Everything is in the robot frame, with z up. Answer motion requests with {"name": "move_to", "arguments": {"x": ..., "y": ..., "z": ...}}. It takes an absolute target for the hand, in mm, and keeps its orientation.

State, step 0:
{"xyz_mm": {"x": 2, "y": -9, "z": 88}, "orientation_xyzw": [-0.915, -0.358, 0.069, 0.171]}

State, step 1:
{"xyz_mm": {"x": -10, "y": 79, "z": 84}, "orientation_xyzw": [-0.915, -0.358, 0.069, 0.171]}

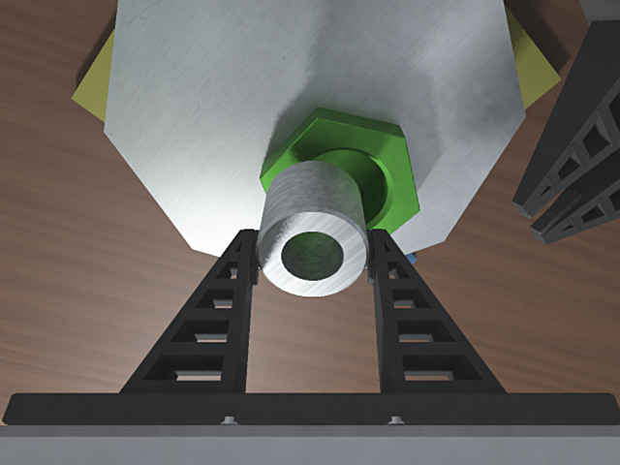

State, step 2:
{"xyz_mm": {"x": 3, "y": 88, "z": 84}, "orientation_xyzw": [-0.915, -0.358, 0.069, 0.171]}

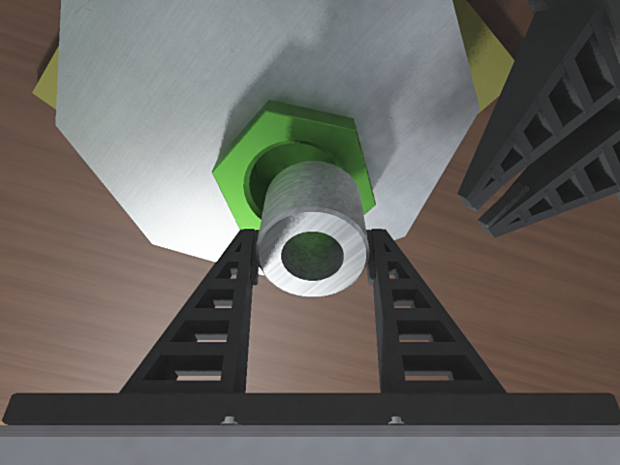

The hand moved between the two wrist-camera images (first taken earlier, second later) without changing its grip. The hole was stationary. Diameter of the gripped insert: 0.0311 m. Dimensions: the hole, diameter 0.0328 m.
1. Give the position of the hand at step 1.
{"x": -10, "y": 79, "z": 84}

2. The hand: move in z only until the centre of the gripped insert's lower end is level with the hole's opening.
{"name": "move_to", "arguments": {"x": 3, "y": 88, "z": 73}}
